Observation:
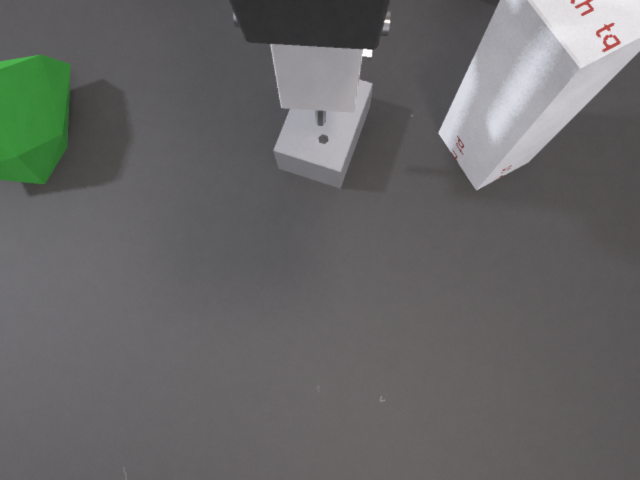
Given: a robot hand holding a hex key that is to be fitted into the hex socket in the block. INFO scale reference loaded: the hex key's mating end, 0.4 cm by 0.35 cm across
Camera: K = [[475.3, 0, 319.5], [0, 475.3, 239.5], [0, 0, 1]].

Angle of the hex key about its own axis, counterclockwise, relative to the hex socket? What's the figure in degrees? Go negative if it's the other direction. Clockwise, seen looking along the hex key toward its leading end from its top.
15
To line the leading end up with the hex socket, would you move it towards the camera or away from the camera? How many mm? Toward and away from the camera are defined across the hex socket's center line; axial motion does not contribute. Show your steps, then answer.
Leading end at (320, 122), hex socket at (323, 139)
Gap along the axis ≈ 18.8 mm
Pushed straight in, it lands at (321, 143)
Its miss has a component of 4.1 px towards the camera
Scale that way ≈ 2.19 px/mm
Offset = 4.1 / 2.19 = 1.9 mm
Answer: away, 1.9 mm
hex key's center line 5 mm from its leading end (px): (320, 115)
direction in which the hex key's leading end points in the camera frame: [0.00, 0.26, 0.97]
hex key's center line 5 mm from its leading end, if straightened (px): (320, 115)
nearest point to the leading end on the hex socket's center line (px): (322, 117)
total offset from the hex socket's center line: 2.0 mm
